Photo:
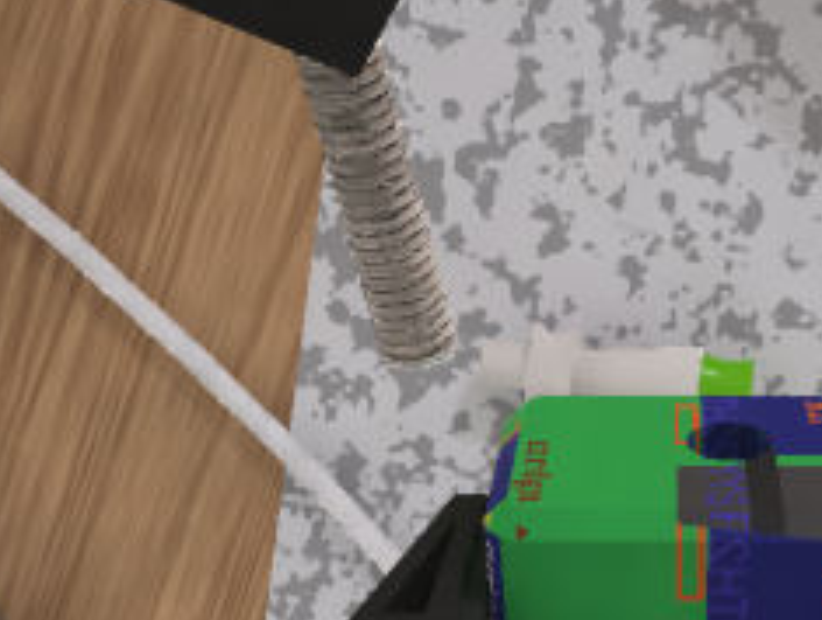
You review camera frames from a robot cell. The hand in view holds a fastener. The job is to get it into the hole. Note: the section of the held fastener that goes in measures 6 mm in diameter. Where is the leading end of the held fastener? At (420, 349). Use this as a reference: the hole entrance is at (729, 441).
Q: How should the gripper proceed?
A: Tilt the fastener's tail end 8° to the right and 7° away from the viewer, pivoting on its tip. Shift the fastener 24.4 mm to the right and 4.5 mm away from the viewer. Then guide it straight in.

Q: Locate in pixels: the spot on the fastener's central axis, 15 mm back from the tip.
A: (368, 160)

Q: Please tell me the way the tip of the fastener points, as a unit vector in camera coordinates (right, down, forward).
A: [0.13, 0.77, 0.63]

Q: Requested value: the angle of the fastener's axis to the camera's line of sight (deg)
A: 62

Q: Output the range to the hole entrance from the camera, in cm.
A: 11.4 cm

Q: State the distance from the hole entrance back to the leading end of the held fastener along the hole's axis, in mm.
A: 10.7

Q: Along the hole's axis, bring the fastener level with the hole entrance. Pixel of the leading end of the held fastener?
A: (432, 474)
